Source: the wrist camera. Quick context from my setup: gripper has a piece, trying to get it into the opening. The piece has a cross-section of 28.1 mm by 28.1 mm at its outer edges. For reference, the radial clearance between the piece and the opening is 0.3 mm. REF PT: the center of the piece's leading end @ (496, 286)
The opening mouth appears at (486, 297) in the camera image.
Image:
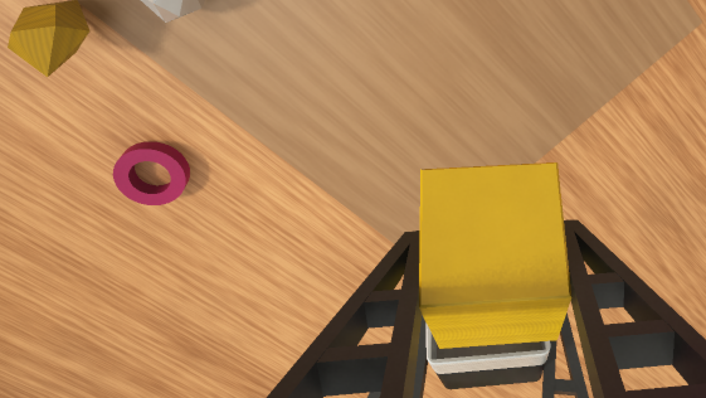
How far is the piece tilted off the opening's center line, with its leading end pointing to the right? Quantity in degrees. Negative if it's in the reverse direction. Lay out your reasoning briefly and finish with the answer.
Leading end at (496, 286)
30 mm back along its center line: (493, 247)
If it were straight, that would be at (493, 247)
The difference has a component of 0.0 px to the left
At about 4.81 px/mm, that's 0.0 / 4.81 = 0.0 mm
Its back end leans asin(0.0 / 30) = 0° that way
Answer: 0

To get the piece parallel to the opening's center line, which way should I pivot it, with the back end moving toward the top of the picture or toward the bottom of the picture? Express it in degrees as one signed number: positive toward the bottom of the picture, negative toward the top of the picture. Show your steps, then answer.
Leading end at (496, 286)
30 mm back along its center line: (493, 247)
If it were straight, that would be at (493, 247)
The difference has a component of 0.0 px toward the top of the picture
At about 4.62 px/mm, that's 0.0 / 4.62 = 0.0 mm
Its back end leans asin(0.0 / 30) = 0° that way
Answer: 0

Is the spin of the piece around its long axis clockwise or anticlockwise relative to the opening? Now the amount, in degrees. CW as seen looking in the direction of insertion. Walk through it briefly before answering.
Across its leading end, its midline runs from (441, 290) to (550, 283)
Matched to the opening, that would run from (441, 291) to (550, 282)
So it's rolled about 1° clockwise
Answer: clockwise, 1°

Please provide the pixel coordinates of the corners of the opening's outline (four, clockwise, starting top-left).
(430, 249), (535, 241), (546, 349), (431, 359)

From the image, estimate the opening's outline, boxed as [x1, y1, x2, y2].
[430, 241, 546, 359]

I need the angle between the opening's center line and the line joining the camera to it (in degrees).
15°

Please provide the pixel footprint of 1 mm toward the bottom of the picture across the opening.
3.8

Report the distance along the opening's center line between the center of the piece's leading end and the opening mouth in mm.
Can't tell exactly from nearly end-on: probably 0 to 12 mm. A side view would settle it.

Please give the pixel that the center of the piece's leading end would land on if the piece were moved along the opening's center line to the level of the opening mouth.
(496, 296)
